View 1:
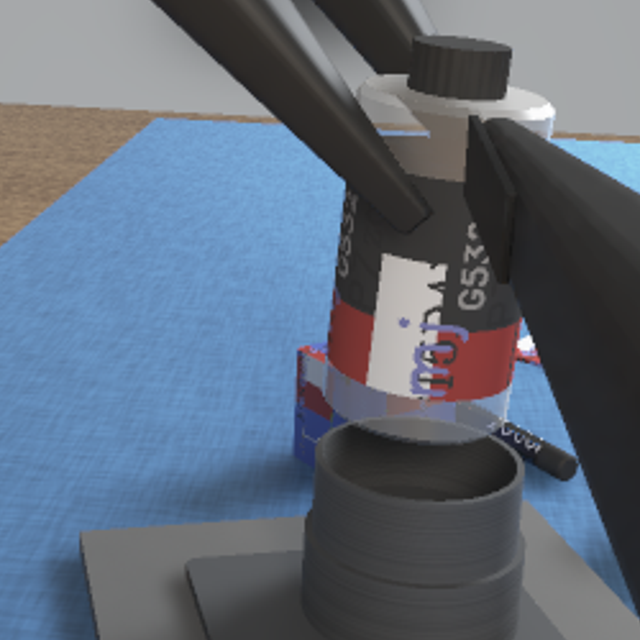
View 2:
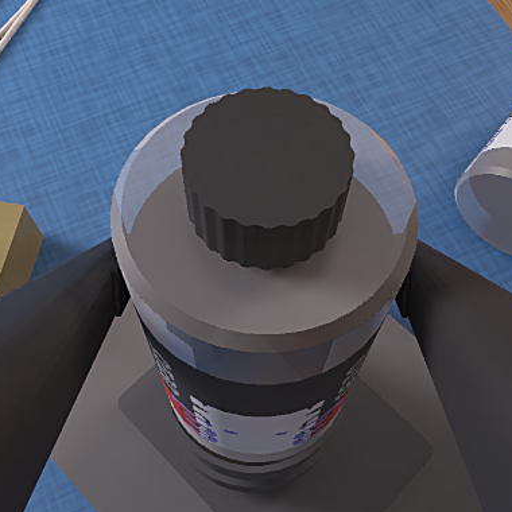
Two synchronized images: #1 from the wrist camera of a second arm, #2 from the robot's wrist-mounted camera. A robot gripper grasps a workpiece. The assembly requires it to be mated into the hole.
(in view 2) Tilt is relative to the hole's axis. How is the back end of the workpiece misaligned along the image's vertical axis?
Tilted up

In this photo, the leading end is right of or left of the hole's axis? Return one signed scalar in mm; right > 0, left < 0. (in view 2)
0

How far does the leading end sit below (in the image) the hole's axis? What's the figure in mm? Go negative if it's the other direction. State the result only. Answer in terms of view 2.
+3
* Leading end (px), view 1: (412,406)
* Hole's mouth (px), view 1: (418,456)
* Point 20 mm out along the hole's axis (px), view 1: (423,386)
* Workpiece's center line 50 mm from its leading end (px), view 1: (437,226)
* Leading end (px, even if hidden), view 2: (256,372)
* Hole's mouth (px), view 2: (254,375)
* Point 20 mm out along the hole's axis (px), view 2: (255,357)
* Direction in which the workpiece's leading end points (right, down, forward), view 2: [-0.02, 0.46, 0.89]
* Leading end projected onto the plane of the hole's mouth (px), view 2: (255,383)
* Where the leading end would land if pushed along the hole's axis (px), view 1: (409,454)

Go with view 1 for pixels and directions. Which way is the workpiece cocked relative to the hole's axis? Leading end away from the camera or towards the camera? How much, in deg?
Away, 1.5°

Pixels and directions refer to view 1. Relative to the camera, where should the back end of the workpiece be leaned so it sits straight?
Away from the camera
